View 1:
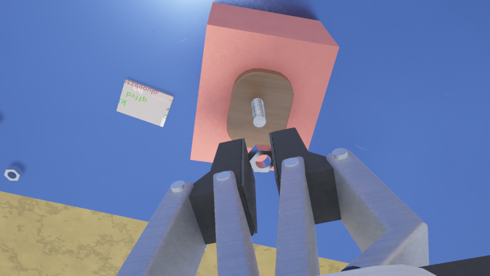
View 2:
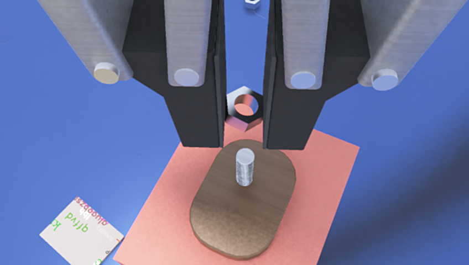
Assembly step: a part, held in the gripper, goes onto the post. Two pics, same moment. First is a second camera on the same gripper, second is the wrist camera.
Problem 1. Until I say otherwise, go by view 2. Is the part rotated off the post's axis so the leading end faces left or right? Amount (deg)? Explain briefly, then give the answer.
Leading end at (242, 114)
10 mm back along its center line: (250, 94)
If it were straight, that would be at (242, 93)
The difference has a component of 8.2 px right
At about 4.11 px/mm, that's 8.2 / 4.11 = 2.0 mm
Its rear end leans asin(2.0 / 10) = 12° that way, so its leading end points left
Answer: 12 degrees left
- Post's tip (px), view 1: (259, 122)
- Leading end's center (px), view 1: (260, 154)
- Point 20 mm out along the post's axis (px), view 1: (262, 145)
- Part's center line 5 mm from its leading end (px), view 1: (263, 161)
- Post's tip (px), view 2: (245, 156)
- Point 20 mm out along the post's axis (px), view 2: (246, 126)
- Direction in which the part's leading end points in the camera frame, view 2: [-0.19, 0.43, 0.88]
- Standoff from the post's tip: 27.0 mm
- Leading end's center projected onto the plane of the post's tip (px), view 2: (241, 156)
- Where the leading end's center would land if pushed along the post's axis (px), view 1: (256, 122)
